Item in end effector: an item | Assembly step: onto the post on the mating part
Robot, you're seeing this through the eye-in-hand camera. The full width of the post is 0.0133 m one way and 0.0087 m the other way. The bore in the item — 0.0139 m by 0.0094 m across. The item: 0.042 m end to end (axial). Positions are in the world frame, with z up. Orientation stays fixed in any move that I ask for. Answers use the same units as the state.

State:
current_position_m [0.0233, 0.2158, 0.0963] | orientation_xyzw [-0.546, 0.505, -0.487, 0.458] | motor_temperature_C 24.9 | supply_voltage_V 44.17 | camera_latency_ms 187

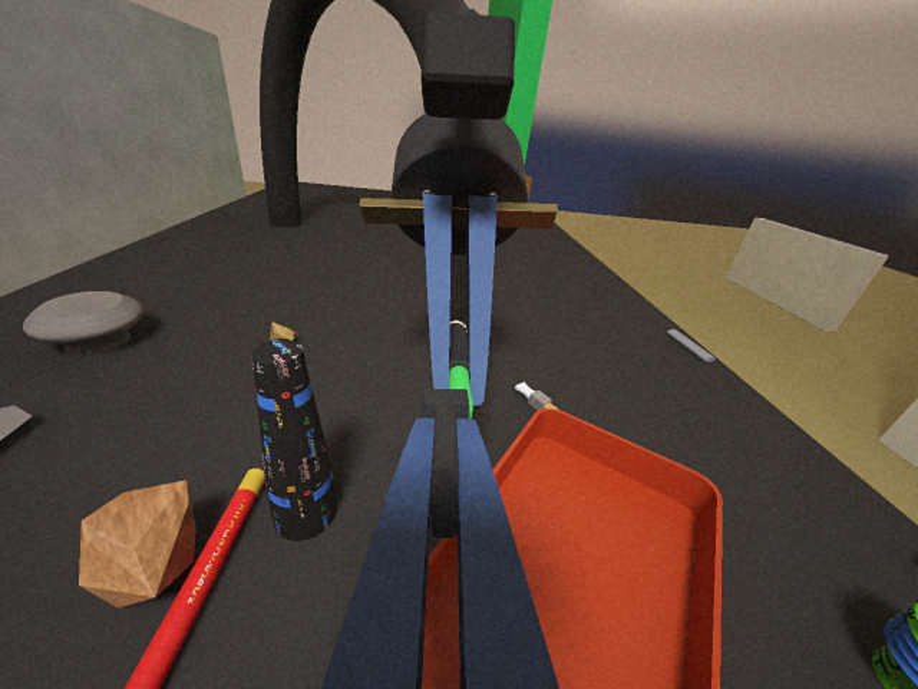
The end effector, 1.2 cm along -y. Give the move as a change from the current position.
[0.0000, -0.0120, 0.0000]
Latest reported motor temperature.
24.9 C
